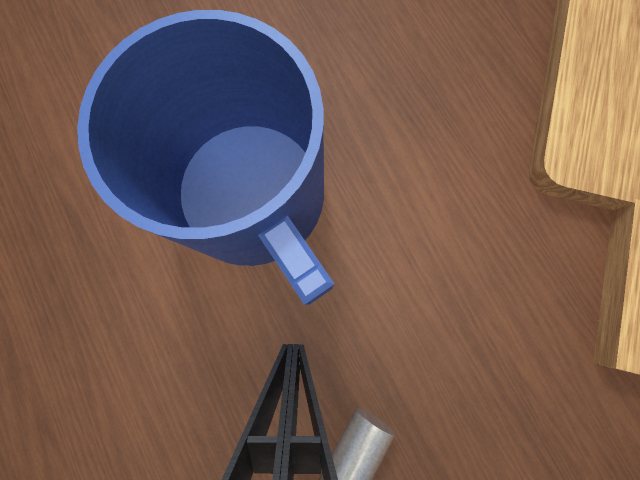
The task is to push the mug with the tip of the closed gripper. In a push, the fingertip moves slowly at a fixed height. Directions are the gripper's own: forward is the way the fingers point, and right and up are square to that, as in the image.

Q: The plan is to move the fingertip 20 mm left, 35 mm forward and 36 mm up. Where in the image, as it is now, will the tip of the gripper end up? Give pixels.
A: (239, 204)

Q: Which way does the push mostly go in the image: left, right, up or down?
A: up

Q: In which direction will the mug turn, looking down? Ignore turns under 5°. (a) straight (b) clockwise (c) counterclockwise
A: a
